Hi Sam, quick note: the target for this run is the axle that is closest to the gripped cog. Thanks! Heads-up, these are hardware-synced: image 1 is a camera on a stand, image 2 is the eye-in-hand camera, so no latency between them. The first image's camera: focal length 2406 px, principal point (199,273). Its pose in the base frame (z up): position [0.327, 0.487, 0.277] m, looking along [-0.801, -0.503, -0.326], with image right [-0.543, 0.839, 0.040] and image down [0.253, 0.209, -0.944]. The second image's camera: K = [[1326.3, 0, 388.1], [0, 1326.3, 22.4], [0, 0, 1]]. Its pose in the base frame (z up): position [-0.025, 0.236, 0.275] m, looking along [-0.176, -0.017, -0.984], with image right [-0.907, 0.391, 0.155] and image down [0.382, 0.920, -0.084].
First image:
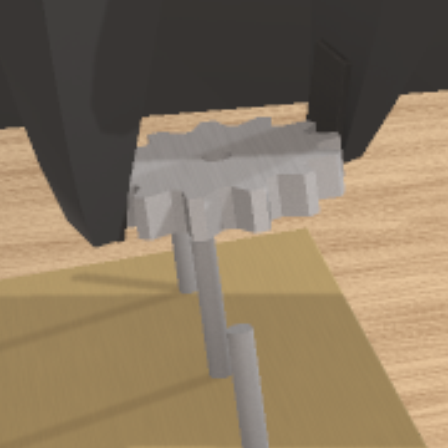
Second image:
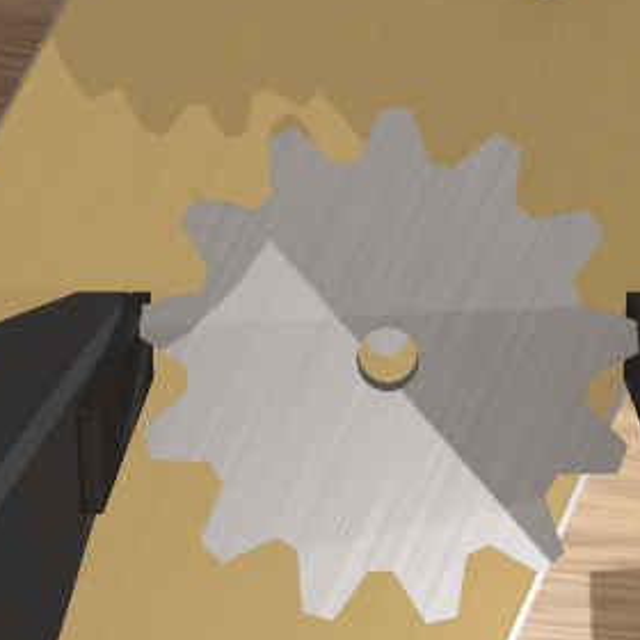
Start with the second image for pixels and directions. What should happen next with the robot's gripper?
It's lined up and straight, so guide it straight on.
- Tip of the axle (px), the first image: (239,328)
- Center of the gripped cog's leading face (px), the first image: (222,197)
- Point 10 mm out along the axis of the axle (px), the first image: (232,279)
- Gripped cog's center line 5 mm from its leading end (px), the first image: (218,171)
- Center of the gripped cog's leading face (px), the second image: (387,352)
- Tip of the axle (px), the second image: (386,333)
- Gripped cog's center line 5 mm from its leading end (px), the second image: (387,356)
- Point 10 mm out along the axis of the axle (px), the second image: (386,339)
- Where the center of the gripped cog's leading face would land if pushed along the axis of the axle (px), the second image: (388,333)
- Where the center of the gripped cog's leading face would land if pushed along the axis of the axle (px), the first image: (240,328)
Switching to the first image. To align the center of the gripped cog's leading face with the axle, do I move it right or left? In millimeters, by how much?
0 mm
